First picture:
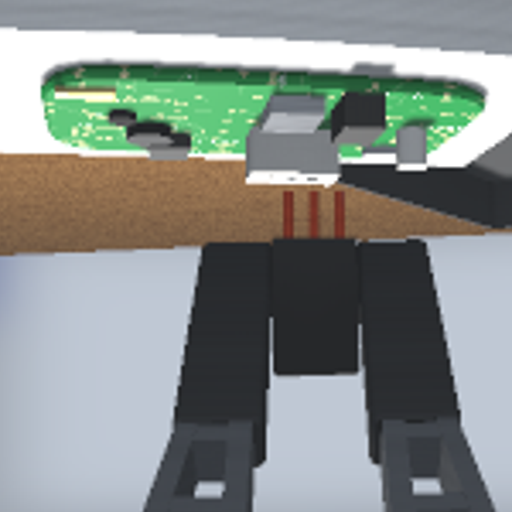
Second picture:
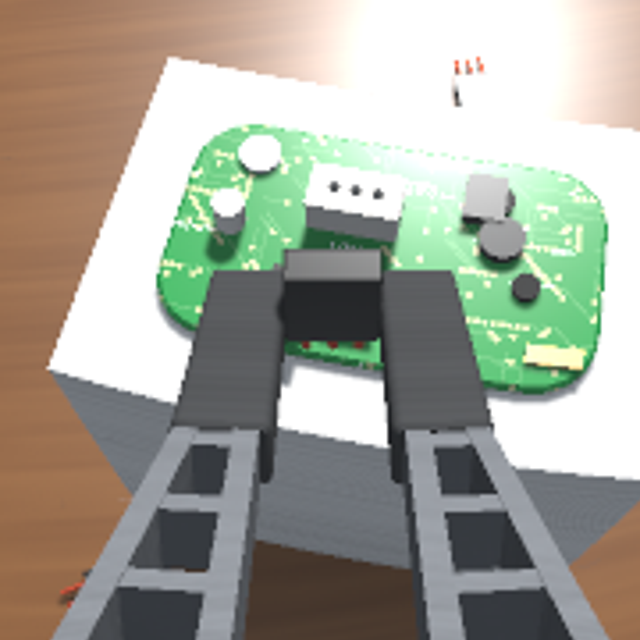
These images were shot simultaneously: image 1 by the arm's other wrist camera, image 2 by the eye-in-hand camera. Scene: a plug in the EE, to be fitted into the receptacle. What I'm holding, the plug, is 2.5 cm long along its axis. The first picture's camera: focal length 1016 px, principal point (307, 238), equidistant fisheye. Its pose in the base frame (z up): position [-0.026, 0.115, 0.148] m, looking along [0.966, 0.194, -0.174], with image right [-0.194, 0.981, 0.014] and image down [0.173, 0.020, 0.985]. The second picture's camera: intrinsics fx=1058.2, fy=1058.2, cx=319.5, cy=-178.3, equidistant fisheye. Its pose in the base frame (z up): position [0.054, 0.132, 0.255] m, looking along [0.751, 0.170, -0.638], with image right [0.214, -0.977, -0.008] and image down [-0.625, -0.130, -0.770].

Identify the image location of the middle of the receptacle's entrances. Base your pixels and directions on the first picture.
(292, 178)

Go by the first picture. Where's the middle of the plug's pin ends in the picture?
(313, 191)

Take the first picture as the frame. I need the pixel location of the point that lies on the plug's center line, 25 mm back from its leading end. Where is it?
(316, 373)

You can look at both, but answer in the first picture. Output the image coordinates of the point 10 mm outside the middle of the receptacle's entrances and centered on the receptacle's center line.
(292, 236)

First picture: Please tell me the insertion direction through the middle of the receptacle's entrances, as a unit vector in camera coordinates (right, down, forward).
[-0.01, -0.98, 0.17]

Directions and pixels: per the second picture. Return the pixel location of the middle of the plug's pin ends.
(332, 345)

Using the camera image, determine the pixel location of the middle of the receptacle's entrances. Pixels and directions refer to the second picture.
(355, 190)

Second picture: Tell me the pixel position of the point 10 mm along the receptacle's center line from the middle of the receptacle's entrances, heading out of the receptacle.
(357, 157)

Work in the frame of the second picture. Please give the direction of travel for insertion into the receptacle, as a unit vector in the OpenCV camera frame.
[0.01, 0.77, 0.64]

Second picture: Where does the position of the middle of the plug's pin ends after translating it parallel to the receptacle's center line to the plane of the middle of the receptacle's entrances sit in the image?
(332, 368)

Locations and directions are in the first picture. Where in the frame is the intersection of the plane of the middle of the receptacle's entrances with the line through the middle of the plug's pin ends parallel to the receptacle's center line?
(312, 128)

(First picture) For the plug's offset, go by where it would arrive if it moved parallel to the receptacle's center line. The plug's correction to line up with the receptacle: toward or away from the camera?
Away

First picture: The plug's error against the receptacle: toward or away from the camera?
Toward

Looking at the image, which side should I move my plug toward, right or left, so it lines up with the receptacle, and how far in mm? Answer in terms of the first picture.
Left, 3 mm

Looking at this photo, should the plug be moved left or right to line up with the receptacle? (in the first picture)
It should be moved left.

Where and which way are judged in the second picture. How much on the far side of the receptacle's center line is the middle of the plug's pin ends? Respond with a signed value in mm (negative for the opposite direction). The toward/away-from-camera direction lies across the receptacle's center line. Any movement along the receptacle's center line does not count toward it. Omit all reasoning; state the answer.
-30

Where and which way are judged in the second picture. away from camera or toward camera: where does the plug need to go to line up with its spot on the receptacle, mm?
away from camera, 30 mm
